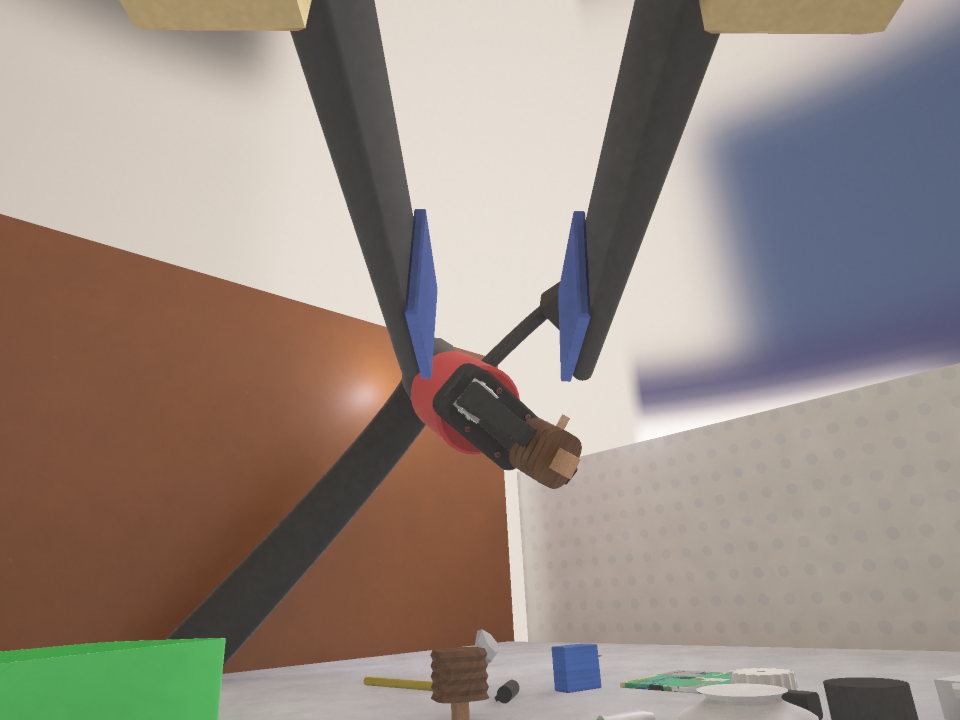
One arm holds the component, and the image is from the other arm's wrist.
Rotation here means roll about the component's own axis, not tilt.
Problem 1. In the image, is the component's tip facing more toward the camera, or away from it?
toward
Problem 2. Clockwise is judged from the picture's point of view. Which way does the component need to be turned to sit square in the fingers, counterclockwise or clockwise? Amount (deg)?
11° clockwise
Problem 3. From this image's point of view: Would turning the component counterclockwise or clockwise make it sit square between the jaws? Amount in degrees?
11° clockwise
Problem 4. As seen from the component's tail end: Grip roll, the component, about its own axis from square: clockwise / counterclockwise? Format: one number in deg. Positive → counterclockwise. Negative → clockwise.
-11
